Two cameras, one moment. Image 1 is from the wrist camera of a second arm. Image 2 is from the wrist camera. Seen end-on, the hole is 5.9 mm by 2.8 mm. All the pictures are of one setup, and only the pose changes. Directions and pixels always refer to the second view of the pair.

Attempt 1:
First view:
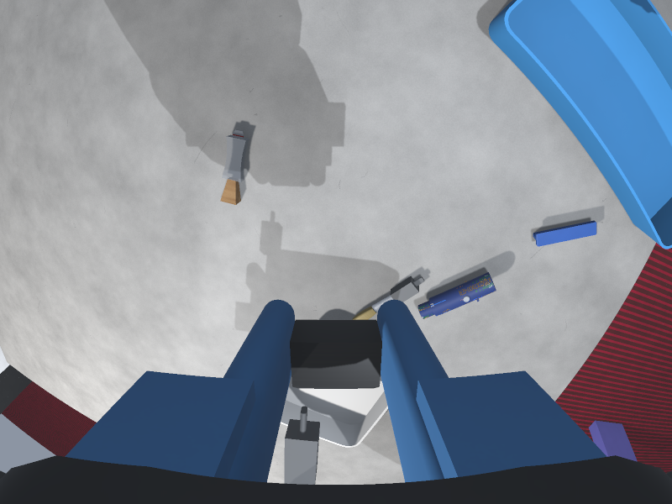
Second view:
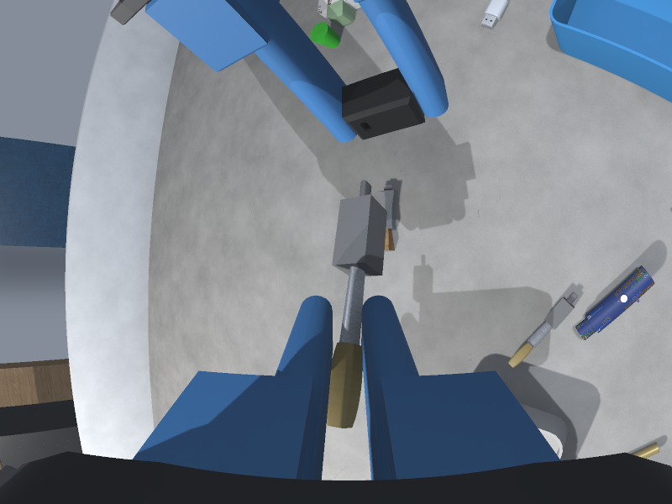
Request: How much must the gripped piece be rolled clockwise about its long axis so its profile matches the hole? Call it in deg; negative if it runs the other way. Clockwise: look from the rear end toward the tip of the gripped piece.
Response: 2

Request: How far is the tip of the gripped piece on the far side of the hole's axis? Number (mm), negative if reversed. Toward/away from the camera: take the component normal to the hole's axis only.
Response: 9
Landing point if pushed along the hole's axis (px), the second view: (364, 141)
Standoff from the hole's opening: 18 mm

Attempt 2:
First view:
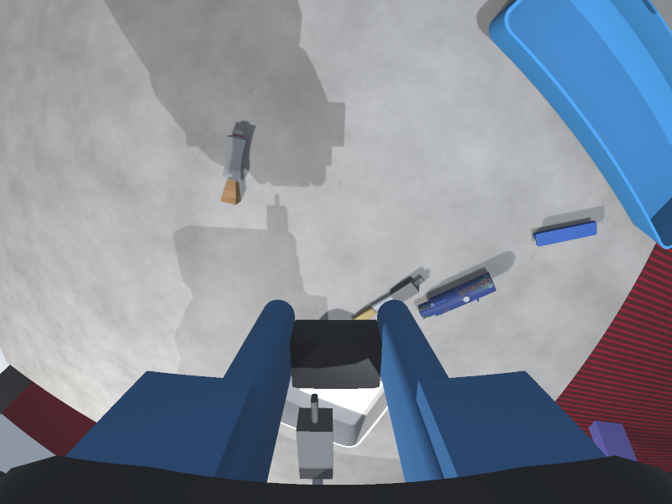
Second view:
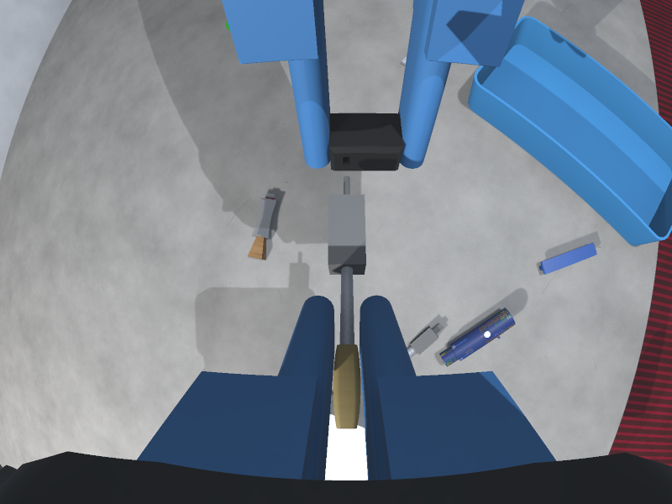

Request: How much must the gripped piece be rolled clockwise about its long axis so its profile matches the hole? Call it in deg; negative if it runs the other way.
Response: 0

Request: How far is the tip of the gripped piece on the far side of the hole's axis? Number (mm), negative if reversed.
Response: 0
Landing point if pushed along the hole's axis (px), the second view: (346, 161)
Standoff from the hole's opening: 7 mm

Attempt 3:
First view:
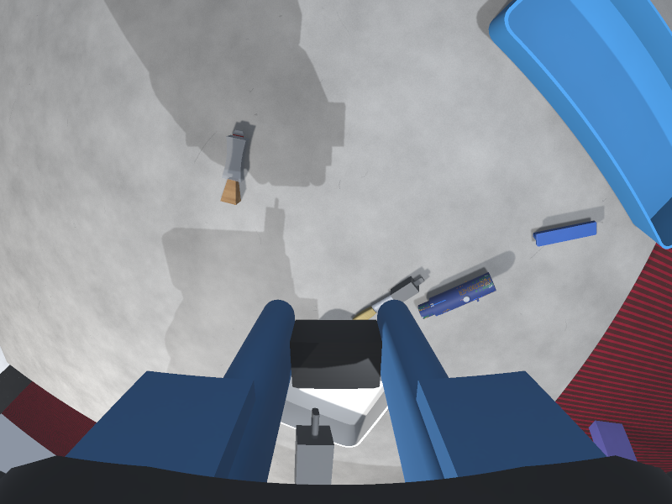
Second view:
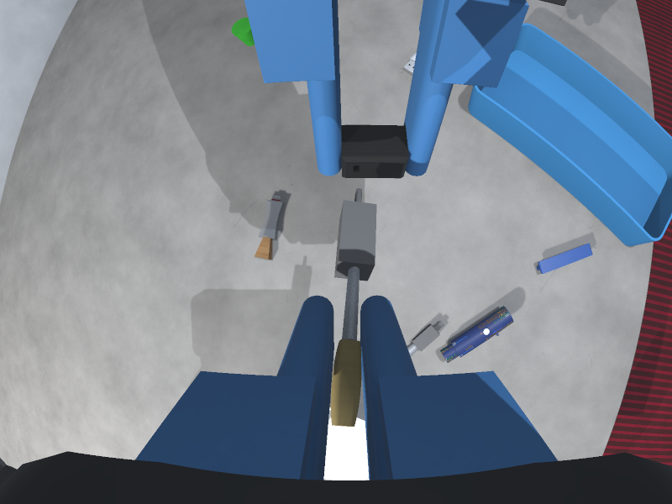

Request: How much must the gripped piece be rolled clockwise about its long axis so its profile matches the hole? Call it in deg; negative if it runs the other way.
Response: -7

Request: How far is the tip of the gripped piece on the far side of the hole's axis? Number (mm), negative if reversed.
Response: -2
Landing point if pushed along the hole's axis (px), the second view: (357, 166)
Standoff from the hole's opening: 11 mm

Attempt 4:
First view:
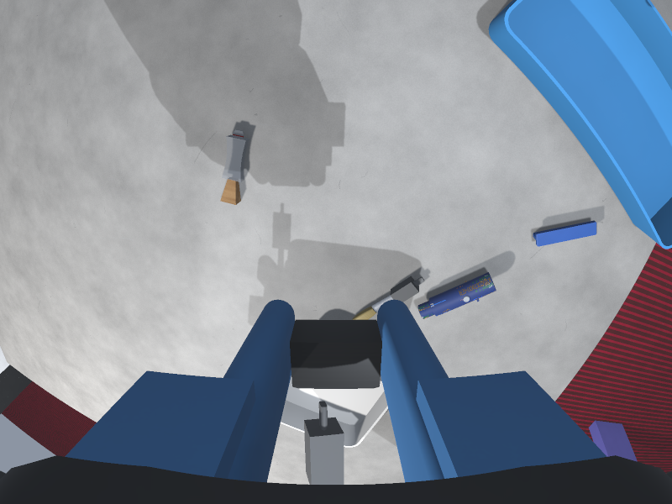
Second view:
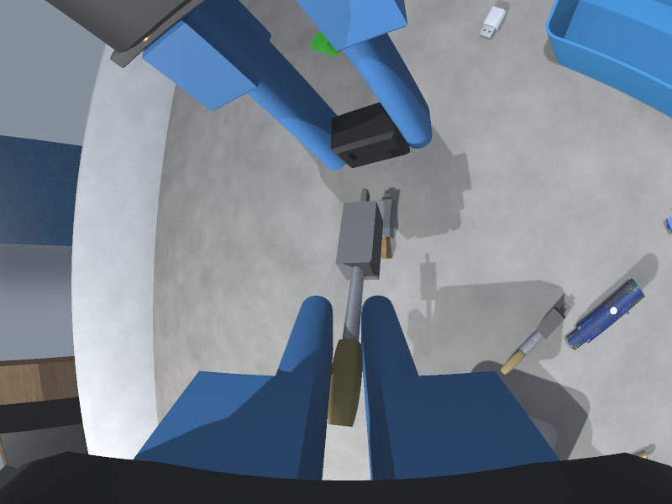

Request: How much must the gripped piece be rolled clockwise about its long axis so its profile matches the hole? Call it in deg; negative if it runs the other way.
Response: -13

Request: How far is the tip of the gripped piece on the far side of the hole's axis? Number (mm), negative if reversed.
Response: 3
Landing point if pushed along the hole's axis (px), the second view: (365, 161)
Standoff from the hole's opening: 13 mm

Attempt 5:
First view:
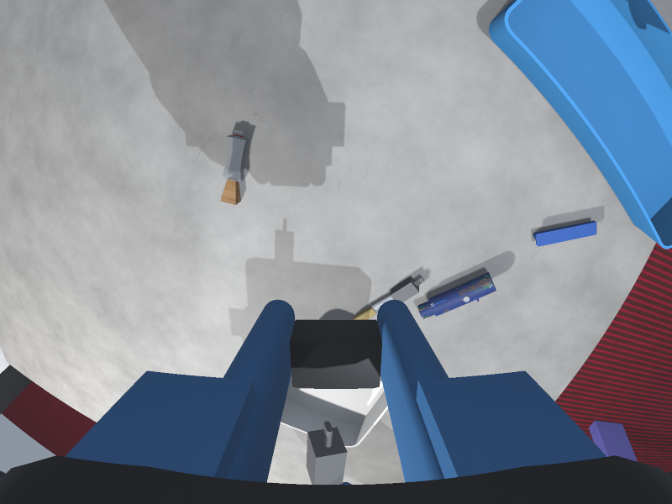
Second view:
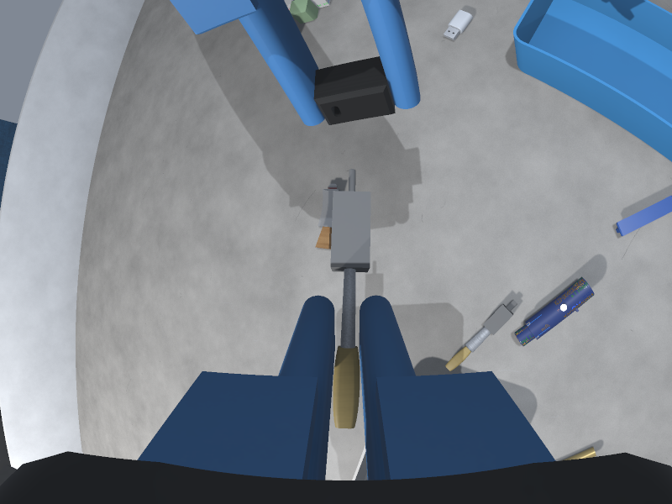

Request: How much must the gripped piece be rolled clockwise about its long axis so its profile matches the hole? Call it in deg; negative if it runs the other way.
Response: -17

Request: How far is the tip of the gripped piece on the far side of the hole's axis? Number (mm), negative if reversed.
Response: 3
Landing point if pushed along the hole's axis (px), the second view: (351, 116)
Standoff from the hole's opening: 23 mm

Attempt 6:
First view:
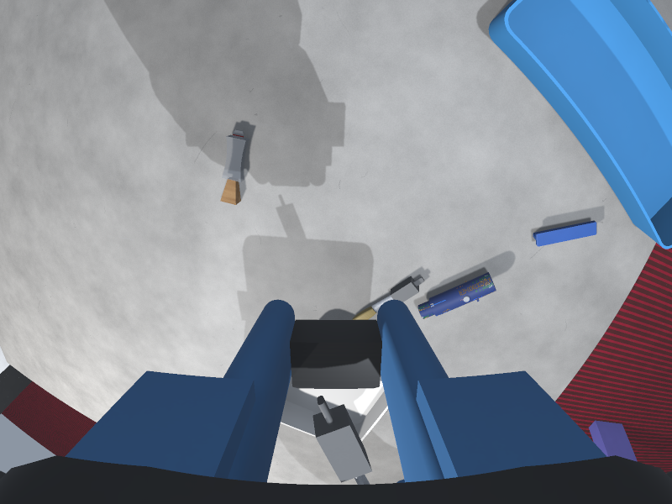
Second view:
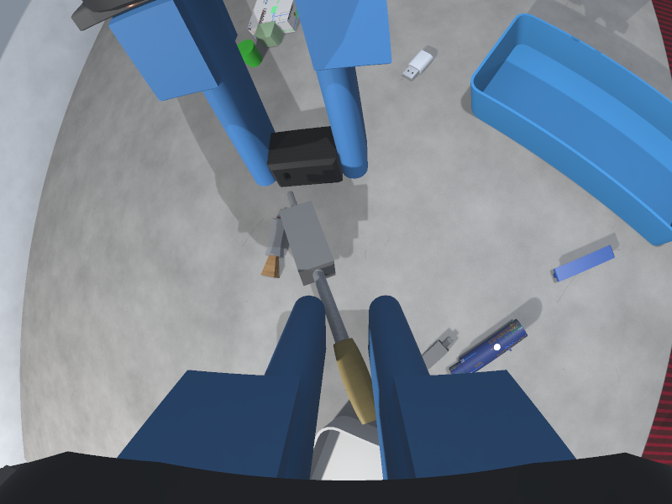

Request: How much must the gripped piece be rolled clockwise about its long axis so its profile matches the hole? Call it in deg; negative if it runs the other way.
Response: -8

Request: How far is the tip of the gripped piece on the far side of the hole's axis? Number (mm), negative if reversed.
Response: -1
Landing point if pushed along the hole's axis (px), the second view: (292, 176)
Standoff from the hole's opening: 8 mm
